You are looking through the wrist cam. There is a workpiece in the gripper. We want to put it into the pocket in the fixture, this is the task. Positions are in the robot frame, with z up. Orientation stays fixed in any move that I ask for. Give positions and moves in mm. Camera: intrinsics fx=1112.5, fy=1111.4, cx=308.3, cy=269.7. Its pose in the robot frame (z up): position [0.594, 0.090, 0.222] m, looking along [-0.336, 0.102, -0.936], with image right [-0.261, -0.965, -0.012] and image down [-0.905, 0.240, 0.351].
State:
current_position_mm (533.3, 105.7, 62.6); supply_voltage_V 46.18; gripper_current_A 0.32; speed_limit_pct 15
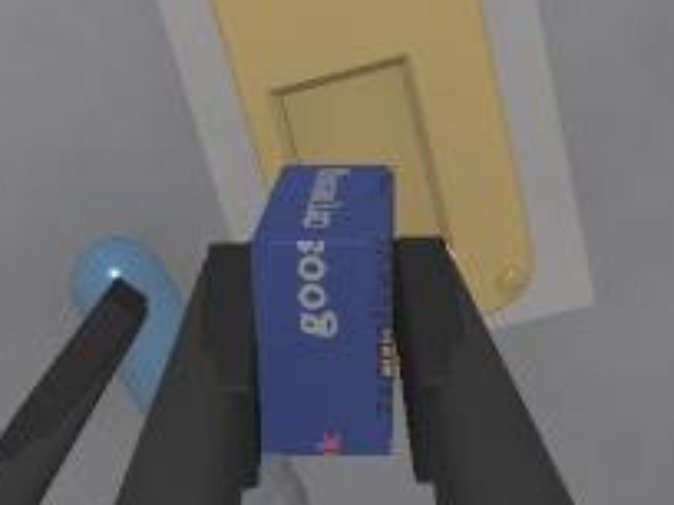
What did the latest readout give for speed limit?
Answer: 15%
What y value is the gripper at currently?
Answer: 105.7
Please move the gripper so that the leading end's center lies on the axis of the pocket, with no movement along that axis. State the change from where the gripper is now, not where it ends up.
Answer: (4.8, -6.2, 0.0)
